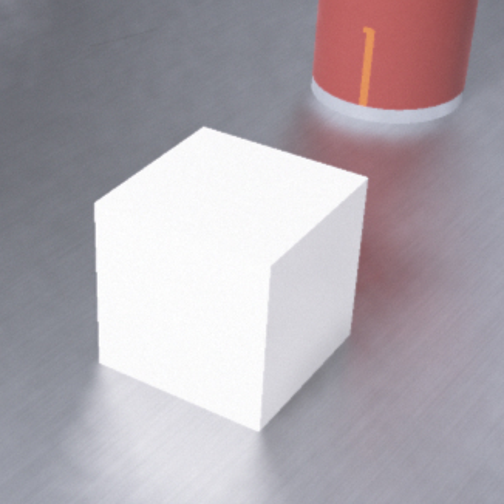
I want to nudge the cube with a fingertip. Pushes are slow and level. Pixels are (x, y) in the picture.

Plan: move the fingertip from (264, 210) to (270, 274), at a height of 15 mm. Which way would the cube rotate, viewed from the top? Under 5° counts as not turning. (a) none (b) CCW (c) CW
c

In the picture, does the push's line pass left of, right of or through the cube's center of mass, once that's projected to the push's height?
Right of it

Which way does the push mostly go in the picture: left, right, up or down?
down
